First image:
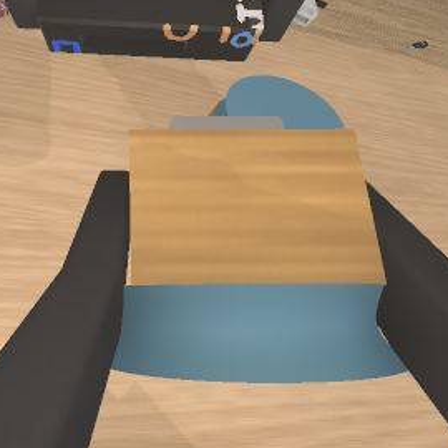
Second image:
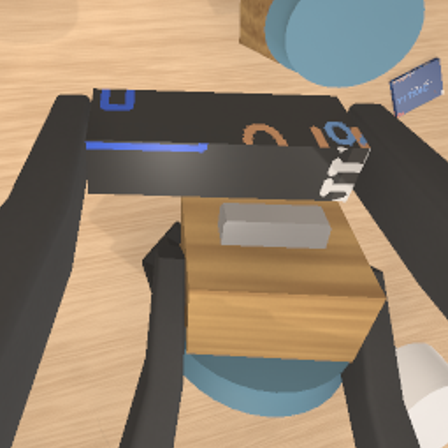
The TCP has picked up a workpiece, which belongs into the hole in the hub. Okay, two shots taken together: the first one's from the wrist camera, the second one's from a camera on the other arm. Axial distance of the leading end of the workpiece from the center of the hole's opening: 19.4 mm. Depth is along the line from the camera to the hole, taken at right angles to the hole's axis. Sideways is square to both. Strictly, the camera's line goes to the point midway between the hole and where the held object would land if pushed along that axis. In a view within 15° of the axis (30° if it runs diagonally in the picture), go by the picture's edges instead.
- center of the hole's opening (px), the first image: (133, 44)
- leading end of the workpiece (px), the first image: (224, 120)
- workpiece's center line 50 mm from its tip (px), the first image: (246, 350)
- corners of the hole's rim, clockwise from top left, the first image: (79, 35), (187, 40), (184, 53), (82, 48)
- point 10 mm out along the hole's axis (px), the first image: (131, 78)
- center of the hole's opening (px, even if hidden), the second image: (193, 167)
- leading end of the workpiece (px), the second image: (274, 213)
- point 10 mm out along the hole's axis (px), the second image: (189, 195)
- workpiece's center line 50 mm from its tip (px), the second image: (251, 323)
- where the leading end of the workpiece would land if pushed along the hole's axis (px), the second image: (291, 162)
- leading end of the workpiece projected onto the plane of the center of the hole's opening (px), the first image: (221, 53)
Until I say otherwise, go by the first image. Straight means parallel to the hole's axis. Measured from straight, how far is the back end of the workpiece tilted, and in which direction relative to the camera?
4°, toward the camera
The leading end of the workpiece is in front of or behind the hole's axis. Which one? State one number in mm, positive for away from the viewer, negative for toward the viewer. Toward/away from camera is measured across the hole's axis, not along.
4.9
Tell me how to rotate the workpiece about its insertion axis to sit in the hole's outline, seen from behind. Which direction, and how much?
Clockwise, 2 degrees
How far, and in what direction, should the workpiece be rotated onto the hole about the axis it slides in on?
2 degrees clockwise
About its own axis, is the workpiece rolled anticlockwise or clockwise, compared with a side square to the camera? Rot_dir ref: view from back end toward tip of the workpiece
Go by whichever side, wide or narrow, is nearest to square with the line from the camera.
clockwise
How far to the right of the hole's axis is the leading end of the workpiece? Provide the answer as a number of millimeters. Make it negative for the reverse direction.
23.5
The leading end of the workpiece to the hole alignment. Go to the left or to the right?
left
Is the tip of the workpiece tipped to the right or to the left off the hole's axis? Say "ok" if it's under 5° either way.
ok
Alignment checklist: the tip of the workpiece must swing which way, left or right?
right
